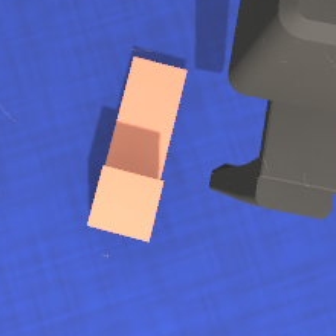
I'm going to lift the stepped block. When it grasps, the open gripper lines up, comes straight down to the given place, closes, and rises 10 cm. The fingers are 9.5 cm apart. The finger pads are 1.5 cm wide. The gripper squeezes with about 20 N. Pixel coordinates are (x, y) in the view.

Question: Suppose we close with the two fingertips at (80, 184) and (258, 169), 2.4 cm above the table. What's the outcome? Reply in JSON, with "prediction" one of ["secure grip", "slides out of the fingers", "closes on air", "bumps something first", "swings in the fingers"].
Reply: {"prediction": "secure grip"}
